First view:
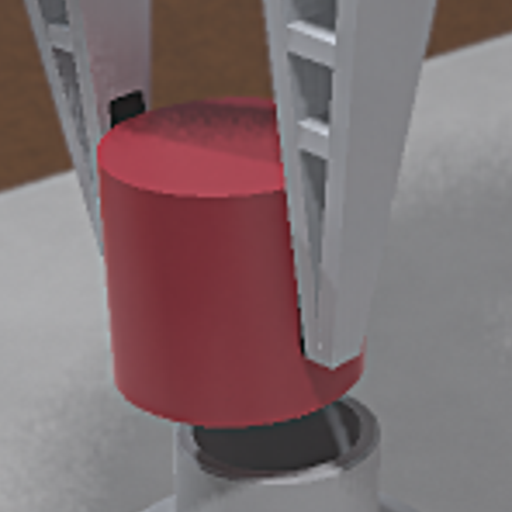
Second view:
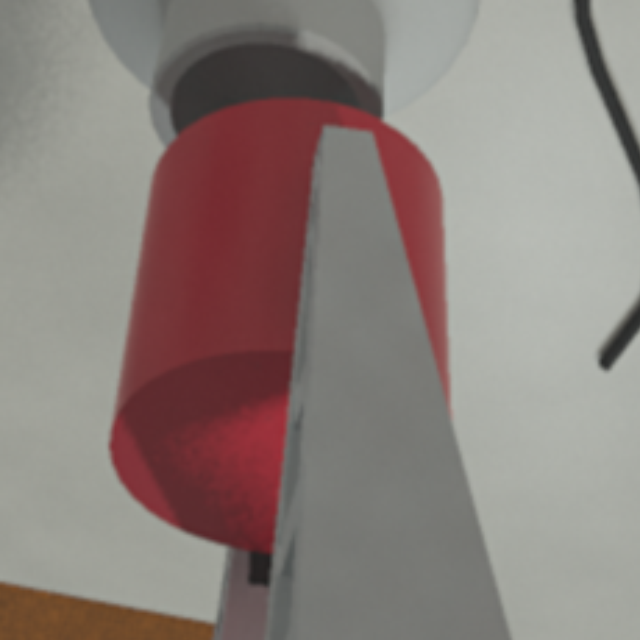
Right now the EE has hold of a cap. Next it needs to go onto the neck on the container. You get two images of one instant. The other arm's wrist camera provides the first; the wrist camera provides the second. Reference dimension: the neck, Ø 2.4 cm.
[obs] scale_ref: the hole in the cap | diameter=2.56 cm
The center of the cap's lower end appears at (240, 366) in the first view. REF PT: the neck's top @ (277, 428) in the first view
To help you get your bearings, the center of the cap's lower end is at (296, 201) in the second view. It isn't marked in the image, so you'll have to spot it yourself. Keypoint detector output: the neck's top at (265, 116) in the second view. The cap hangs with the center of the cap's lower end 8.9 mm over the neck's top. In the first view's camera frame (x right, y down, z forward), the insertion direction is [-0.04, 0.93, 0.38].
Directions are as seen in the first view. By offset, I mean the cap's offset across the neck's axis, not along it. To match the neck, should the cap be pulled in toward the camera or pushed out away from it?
Pushed out
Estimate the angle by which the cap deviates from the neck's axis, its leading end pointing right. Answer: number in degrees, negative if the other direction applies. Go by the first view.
2
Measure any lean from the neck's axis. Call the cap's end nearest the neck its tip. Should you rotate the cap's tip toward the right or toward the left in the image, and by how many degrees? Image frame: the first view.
Toward the left, 2°
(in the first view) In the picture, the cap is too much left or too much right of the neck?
Too much left
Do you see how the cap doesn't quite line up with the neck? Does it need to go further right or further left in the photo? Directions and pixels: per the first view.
It needs to go further right.
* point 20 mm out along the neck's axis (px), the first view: (276, 272)
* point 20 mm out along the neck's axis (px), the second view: (246, 272)
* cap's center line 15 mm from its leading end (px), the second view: (288, 332)
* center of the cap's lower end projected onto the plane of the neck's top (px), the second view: (302, 135)
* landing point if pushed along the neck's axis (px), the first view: (240, 435)
